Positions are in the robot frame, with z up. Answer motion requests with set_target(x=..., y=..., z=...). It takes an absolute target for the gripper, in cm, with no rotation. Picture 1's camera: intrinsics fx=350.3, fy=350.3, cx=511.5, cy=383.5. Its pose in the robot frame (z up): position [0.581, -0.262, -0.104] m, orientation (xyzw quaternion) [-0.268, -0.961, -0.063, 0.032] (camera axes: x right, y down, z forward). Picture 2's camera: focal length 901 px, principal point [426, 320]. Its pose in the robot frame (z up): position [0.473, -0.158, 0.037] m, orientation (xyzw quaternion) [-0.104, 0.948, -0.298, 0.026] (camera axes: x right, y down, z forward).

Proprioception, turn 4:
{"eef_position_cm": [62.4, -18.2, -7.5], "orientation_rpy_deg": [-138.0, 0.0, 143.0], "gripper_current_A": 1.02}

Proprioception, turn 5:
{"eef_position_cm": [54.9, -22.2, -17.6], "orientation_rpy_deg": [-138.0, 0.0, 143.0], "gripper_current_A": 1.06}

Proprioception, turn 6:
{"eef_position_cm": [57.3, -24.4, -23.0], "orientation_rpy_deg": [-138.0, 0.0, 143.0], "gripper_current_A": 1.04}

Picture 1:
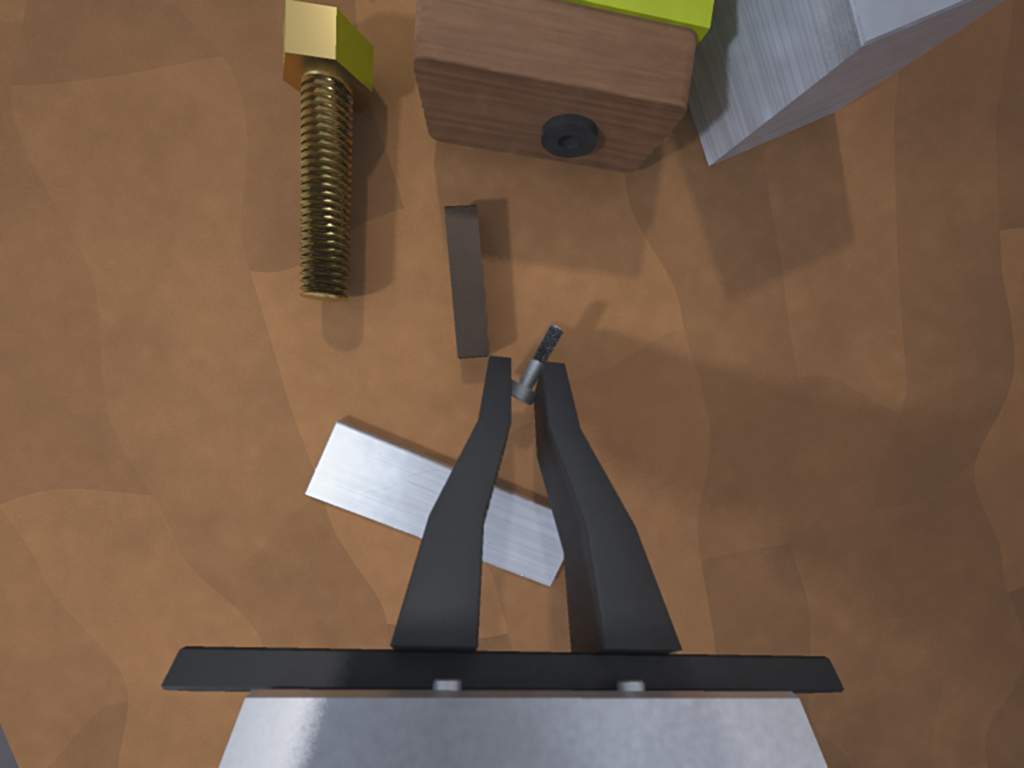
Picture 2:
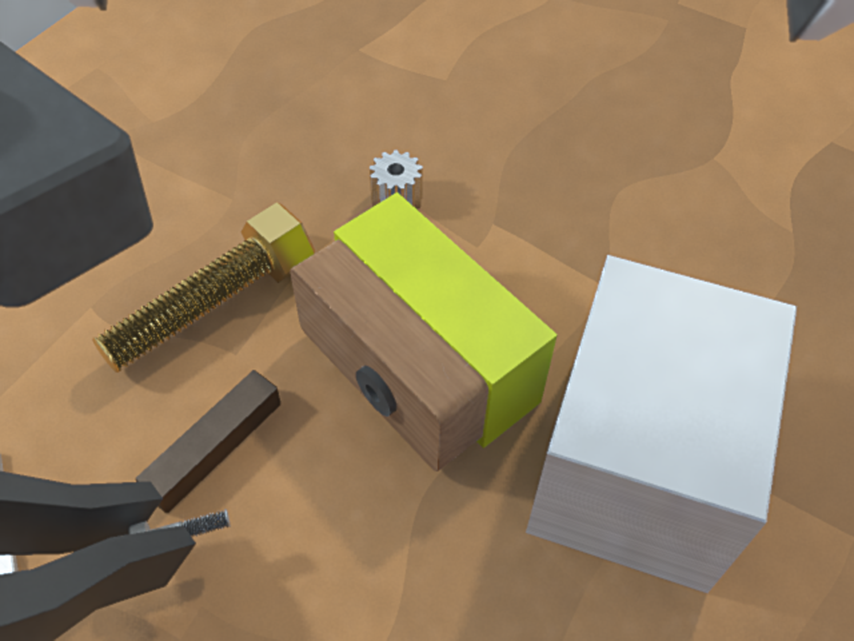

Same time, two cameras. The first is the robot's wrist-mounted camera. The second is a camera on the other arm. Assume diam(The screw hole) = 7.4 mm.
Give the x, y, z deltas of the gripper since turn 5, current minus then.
[2.4, -2.2, -5.4]
